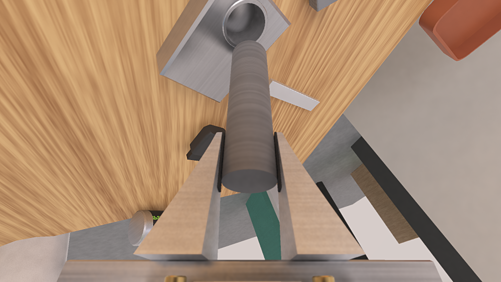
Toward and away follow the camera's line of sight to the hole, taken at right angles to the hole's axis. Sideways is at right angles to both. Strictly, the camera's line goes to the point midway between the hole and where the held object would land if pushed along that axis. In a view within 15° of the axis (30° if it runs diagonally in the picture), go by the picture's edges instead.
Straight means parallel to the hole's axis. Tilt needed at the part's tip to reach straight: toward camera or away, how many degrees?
Toward, 11°
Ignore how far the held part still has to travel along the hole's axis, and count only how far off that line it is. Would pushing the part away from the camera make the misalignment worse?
Yes
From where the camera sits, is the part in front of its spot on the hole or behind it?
behind
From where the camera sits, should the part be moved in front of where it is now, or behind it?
in front
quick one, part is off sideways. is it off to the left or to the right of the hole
to the left
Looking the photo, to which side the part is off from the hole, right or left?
Left
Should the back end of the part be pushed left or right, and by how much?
Right, 16°
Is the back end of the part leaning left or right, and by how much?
Left, 16°
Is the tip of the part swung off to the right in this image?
Yes.
